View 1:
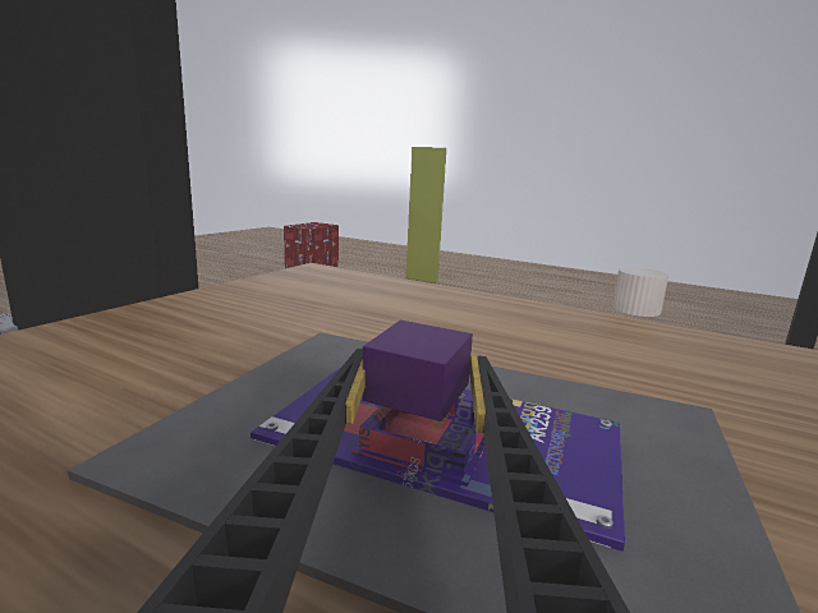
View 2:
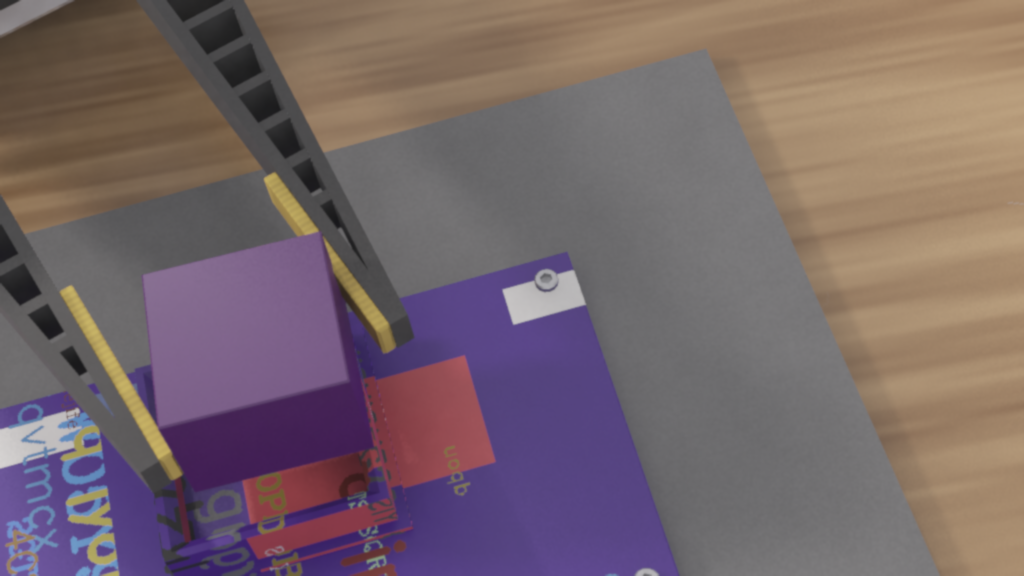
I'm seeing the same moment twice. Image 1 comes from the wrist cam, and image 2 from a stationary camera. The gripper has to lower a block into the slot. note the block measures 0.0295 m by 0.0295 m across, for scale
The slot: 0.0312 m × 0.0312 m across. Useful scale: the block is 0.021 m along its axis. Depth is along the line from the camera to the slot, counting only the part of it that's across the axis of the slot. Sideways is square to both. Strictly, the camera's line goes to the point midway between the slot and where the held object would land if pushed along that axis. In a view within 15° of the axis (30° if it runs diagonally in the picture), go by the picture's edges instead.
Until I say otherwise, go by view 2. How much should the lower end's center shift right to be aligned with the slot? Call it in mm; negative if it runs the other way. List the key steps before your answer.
Lower end at (273,394), slot at (257,431)
Gap along the axis ≈ 8.3 mm
Pushed straight in, it lands at (284,418)
Its miss has a component of 29.3 px right
Scale that way ≈ 5.97 px/mm
Offset = 29.3 / 5.97 = 4.9 mm
Final answer: -4.9
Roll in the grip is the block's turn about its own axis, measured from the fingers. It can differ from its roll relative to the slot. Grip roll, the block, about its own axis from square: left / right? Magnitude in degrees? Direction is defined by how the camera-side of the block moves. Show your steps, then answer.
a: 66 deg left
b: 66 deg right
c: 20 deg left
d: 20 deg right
Across its lower end, its midline runs from (186,416) to (359,373)
Square in the fingers, that would run from (194,441) to (349,349)
So it's rolled about 20° left
Final answer: c
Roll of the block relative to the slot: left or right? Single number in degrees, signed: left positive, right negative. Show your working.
Across its lower end, its midline runs from (186,416) to (359,373)
Matched to the slot, that would run from (186,419) to (359,370)
So it's rolled about 2° left
Final answer: 2
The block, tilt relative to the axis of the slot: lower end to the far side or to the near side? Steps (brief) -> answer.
If it were straight, the block would be seen about 32° from end-on
It's seen about 34° from end-on
Its top leans 34 - 32 = 2° to the far side, so its lower end points to the near side
Final answer: Near side
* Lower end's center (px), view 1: (417,392)
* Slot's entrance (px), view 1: (429,414)
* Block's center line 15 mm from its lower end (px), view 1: (419,354)
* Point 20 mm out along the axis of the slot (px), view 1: (432,364)
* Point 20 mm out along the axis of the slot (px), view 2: (228,373)
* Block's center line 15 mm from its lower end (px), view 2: (251,346)
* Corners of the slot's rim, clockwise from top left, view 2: (155,379), (329,331), (365,485), (181,537)
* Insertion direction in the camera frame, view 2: [0.10, 0.54, 0.84]
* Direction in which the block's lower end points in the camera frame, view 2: [0.11, 0.56, 0.82]
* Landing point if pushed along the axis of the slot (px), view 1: (416,412)
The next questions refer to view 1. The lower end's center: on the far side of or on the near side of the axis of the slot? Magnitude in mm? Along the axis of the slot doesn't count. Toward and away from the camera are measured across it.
0.6 mm to the far side
